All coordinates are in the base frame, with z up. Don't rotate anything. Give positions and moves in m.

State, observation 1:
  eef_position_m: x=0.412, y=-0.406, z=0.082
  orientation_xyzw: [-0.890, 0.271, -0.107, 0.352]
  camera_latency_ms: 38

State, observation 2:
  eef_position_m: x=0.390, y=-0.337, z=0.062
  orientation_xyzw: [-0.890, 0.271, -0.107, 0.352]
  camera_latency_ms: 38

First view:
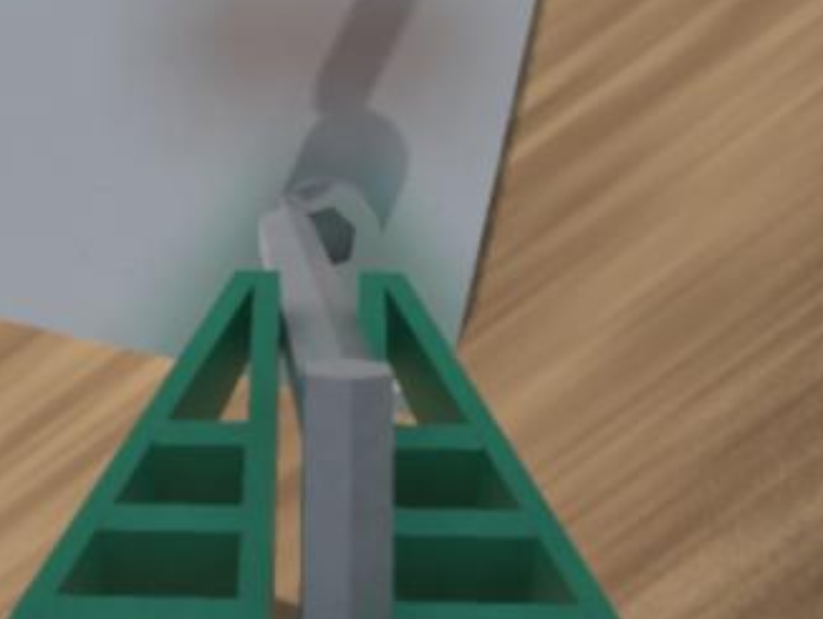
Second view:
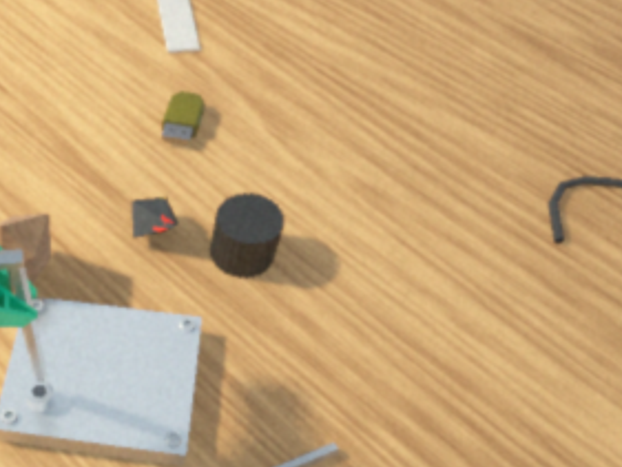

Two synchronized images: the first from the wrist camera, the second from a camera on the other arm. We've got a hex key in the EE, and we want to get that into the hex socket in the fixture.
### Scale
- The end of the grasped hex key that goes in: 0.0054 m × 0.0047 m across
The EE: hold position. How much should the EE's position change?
x=0.000, y=0.000, z=0.000
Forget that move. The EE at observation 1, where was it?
x=0.412, y=-0.406, z=0.082
